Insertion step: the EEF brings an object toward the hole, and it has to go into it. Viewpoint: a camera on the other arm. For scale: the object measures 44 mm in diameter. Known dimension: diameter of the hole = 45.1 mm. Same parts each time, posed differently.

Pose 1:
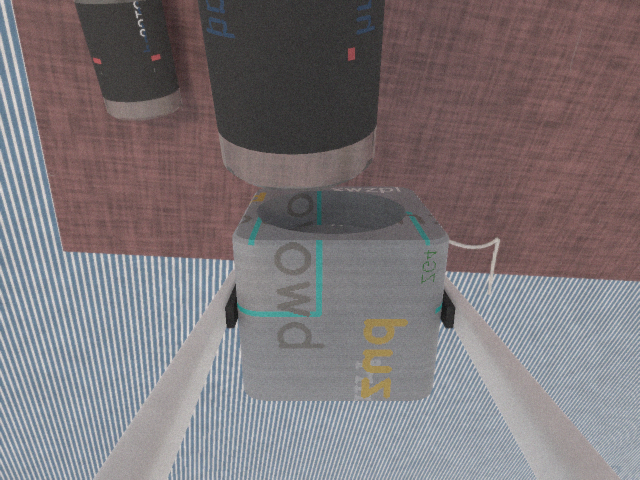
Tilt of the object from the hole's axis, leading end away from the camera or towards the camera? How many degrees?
away, 16°
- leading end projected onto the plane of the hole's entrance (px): [299, 208]

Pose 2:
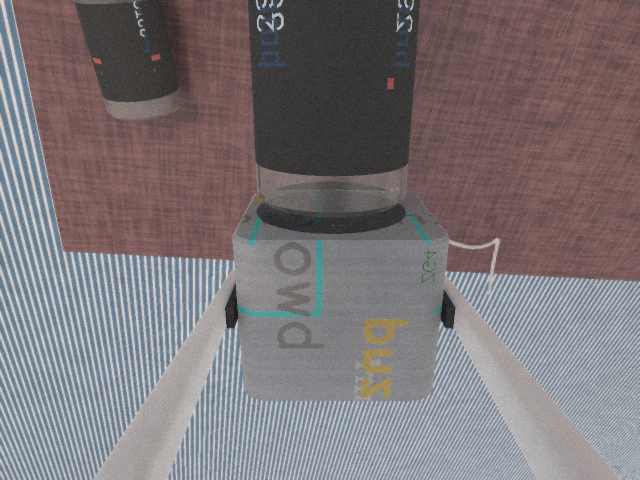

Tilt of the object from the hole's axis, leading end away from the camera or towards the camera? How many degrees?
0°
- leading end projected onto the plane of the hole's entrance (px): [331, 209]

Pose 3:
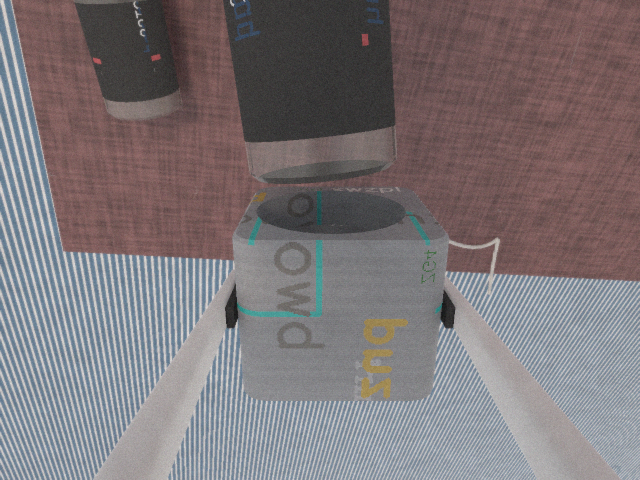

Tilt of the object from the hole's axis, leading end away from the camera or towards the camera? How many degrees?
towards, 3°
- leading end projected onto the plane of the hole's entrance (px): [323, 206]

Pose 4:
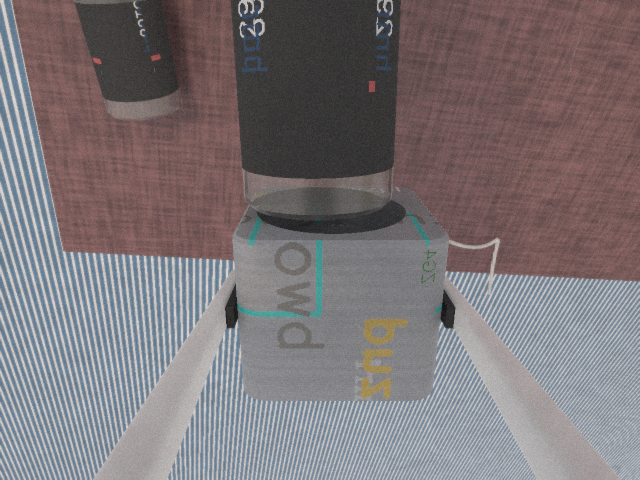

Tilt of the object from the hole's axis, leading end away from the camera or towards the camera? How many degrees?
towards, 1°
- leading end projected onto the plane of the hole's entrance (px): [318, 208]
